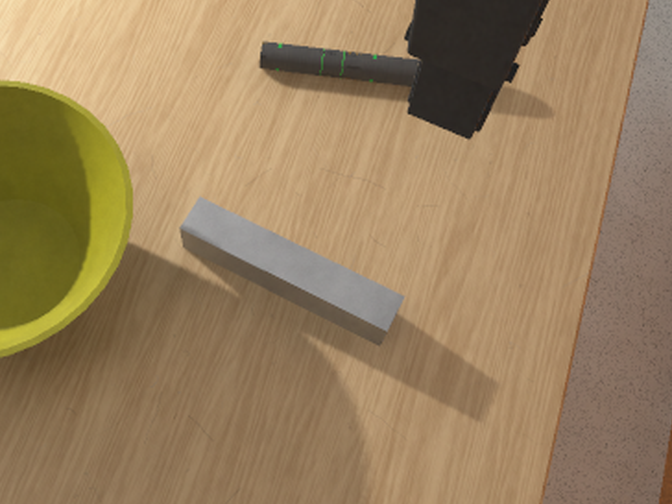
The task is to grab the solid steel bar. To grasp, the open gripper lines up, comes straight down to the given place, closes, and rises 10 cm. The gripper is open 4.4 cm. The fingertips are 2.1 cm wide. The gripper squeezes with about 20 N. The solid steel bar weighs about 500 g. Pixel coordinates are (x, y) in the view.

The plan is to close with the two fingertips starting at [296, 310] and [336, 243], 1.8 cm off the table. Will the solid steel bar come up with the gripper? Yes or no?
Yes
